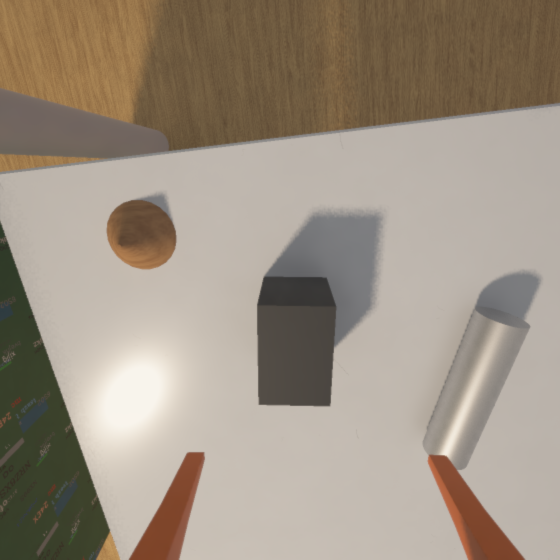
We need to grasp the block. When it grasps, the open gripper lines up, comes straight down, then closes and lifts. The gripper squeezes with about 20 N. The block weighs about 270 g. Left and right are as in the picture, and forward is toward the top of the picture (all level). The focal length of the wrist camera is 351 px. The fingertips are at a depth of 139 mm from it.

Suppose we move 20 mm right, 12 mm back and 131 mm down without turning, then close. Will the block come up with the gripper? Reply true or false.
false

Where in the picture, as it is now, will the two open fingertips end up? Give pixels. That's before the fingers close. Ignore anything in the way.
(271, 334) and (387, 334)

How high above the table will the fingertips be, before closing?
48 mm

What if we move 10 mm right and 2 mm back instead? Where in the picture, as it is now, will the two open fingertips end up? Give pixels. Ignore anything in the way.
(229, 459) and (452, 462)

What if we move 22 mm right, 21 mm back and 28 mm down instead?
(265, 447) and (447, 449)

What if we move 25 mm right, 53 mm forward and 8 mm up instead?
(265, 346) and (537, 347)

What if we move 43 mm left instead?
(97, 453) and (317, 456)
